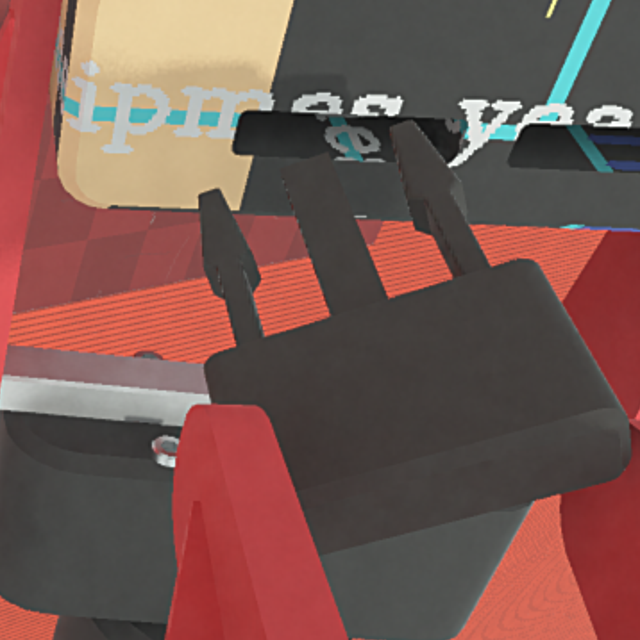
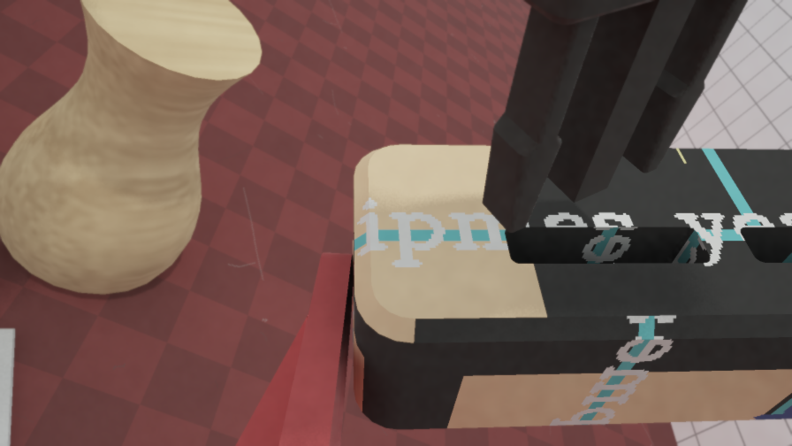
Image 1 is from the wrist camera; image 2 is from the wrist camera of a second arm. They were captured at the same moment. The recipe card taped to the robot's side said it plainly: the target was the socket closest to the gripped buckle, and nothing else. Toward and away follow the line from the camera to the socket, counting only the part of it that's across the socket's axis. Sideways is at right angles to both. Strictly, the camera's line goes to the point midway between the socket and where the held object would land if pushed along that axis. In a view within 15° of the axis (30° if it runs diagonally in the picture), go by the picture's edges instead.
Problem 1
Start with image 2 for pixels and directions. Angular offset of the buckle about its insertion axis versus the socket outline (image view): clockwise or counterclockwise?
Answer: counterclockwise
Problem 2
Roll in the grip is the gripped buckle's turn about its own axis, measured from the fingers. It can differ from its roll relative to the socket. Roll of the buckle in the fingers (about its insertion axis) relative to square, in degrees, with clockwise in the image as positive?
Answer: -27.3°
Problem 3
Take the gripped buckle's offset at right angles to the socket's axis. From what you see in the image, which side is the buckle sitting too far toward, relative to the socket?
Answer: The left
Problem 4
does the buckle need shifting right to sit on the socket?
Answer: yes
